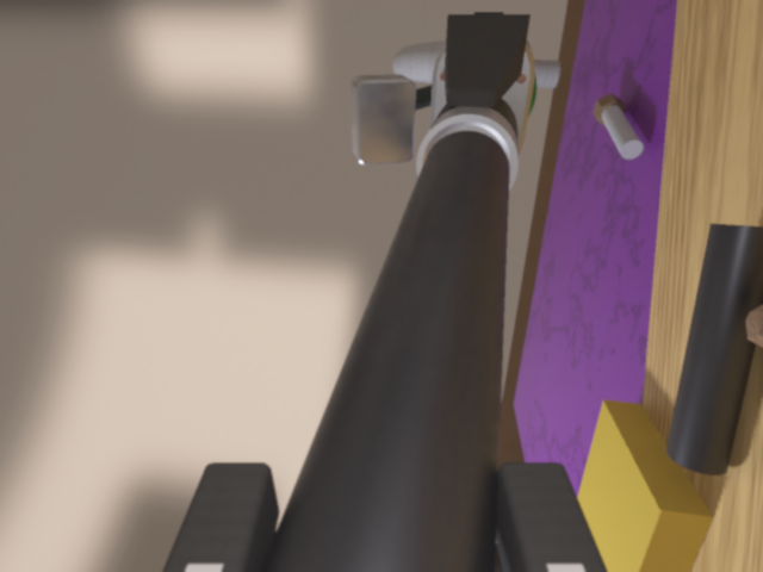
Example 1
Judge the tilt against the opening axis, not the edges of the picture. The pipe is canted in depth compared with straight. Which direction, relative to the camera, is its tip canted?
Toward the camera

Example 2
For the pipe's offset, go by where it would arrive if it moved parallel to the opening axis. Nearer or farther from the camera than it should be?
nearer

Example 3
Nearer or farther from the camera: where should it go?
farther
